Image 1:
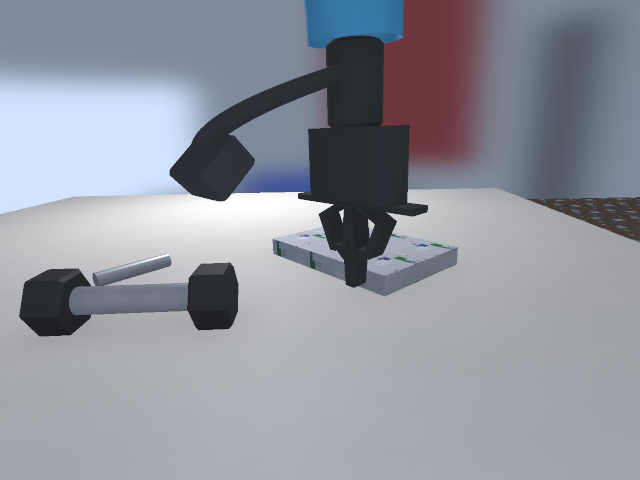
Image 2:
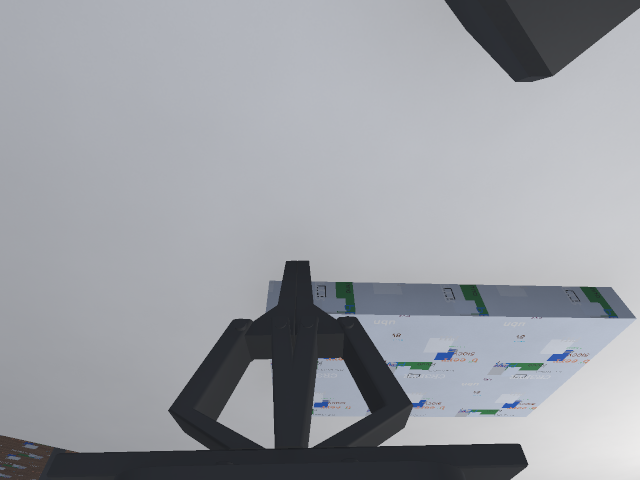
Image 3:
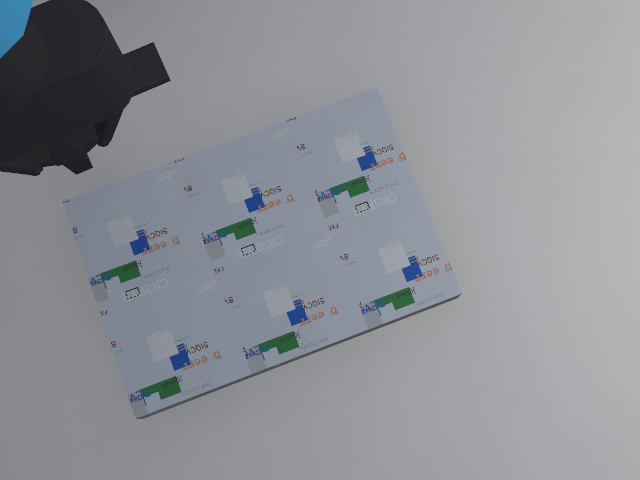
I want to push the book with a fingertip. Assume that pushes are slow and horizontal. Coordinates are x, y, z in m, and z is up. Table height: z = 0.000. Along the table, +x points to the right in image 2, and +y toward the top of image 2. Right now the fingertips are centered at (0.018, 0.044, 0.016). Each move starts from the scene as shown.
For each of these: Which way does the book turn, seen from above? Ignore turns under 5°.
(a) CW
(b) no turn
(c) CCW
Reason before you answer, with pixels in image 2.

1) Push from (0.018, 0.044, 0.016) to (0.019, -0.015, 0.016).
Center of mass: (420, 360)
Path: (298, 273) to (304, 341)
Looking along the push, its line passes 0.075 m right of the center of mass.
Pushing on the right turns it counterclockwise.
Answer: c

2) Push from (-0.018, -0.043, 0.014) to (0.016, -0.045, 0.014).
Center of mass: (420, 360)
Path: (247, 363) to (301, 364)
The line of the push goes through the center of mass.
That leaves almost no lever to turn it.
Answer: b

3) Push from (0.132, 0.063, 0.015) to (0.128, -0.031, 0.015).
Center of mass: (420, 360)
Path: (557, 240) to (480, 351)
Looking along the push, its line passes 0.032 m left of the center of mass.
Pushing on the left turns it clockwise.
Answer: a
